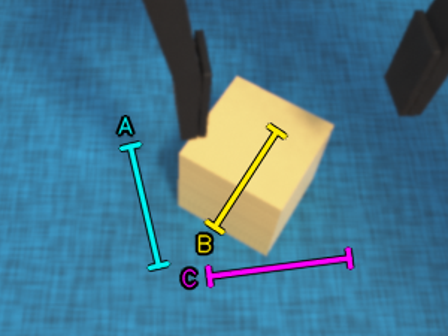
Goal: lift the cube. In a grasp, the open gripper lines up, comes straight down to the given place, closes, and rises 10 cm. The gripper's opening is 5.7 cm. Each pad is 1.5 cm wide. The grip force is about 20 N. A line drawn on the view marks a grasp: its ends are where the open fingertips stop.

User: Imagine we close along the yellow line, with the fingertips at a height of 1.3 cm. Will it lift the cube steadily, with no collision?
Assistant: Yes.
